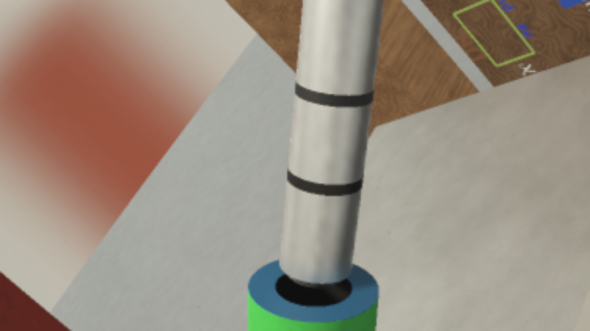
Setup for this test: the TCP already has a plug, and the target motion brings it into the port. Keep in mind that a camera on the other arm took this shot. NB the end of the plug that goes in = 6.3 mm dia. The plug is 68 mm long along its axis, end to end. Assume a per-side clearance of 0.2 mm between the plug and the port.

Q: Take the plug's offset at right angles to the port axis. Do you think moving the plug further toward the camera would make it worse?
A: No
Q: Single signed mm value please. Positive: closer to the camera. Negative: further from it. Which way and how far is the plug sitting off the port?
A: -1
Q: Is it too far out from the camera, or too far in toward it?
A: Too far out from the camera, 1 mm.
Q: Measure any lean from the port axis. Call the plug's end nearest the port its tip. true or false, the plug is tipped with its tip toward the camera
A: true
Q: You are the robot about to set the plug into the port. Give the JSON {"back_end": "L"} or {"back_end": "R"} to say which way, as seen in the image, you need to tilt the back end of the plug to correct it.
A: {"back_end": "L"}
